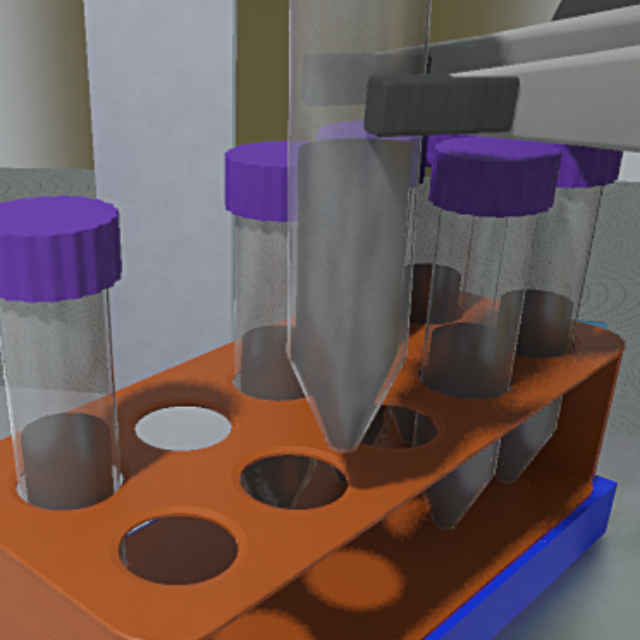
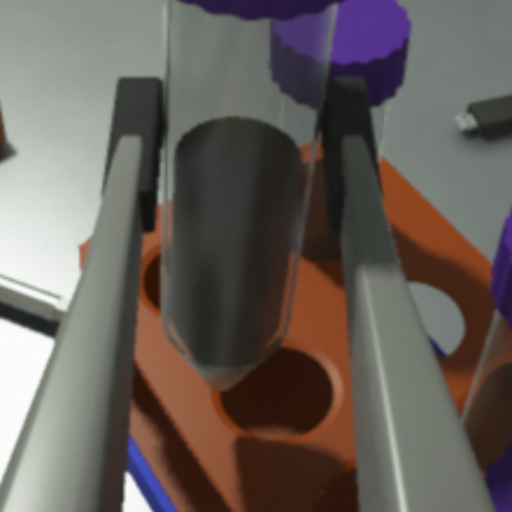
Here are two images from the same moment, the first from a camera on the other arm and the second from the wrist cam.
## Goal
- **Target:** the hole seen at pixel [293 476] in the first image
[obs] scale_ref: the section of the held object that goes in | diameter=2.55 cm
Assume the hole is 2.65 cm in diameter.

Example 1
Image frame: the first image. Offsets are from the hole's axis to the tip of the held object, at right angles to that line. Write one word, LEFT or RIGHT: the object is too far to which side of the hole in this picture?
RIGHT

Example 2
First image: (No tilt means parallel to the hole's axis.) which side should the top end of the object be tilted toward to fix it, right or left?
right

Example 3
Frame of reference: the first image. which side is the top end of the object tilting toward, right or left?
left

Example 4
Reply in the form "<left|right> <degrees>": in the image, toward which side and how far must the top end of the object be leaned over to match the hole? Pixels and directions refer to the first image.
right 2

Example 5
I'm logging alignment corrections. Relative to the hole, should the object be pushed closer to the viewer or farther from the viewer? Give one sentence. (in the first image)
It should be pushed farther from the viewer.

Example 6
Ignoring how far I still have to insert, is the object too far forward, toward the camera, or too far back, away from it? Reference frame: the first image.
It's too far forward.

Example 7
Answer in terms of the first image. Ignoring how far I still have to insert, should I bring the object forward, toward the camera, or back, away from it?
I should bring it back.

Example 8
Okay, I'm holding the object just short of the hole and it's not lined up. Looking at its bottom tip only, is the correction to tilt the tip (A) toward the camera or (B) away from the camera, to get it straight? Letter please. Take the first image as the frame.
B

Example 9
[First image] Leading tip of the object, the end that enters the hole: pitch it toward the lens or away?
Away
